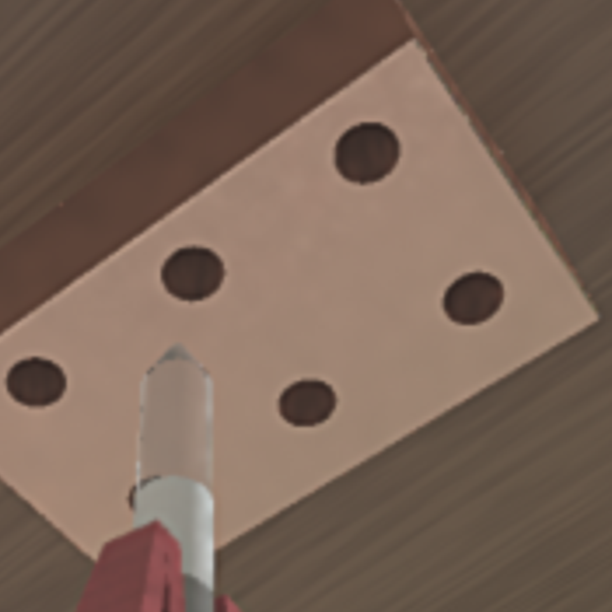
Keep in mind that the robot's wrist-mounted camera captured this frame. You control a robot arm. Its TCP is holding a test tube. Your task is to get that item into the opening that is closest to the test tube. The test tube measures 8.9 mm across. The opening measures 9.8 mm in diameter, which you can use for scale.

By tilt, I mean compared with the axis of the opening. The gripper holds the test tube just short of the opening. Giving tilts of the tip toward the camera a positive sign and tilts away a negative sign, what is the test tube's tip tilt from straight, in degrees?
+2.3°

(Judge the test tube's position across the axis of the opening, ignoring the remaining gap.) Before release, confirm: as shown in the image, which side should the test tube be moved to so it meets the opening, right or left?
Right

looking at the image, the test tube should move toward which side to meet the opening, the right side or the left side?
the right side

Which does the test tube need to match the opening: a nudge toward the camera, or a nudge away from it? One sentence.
It needs a nudge away from the camera.

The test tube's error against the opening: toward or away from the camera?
Toward

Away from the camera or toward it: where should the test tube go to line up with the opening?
Away from it

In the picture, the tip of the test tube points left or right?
right

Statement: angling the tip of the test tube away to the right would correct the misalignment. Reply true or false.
false

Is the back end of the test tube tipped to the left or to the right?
left
